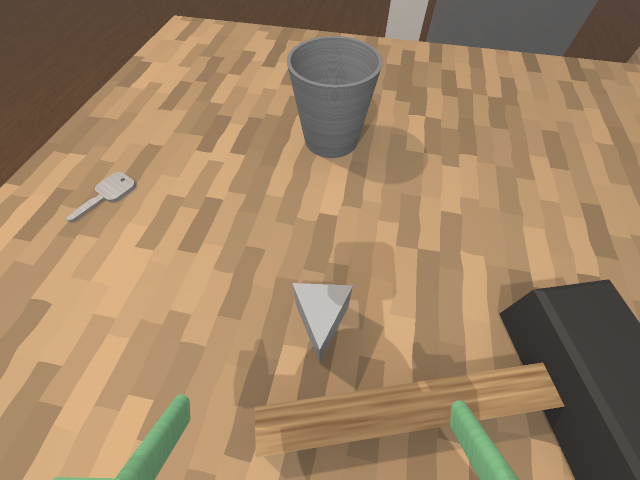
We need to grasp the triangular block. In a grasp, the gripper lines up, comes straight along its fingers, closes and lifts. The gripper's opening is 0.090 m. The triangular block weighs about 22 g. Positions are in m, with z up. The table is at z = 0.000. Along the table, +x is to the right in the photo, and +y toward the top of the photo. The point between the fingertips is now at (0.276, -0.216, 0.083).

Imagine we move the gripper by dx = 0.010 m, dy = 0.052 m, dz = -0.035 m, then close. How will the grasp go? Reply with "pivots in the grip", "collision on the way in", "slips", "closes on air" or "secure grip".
closes on air

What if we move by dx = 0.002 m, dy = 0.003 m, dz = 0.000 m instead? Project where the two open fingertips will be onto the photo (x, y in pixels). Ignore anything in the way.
(198, 396) and (451, 402)

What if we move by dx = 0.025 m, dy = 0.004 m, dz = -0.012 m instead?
(268, 399) and (501, 404)

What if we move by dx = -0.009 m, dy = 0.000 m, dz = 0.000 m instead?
(166, 407) and (424, 413)

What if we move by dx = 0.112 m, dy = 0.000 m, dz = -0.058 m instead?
(451, 417) and (631, 421)

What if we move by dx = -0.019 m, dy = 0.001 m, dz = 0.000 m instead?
(137, 405) and (393, 411)

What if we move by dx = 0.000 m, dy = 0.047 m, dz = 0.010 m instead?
(208, 274) and (432, 278)

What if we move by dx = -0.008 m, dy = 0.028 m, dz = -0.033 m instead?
(211, 348) and (396, 352)
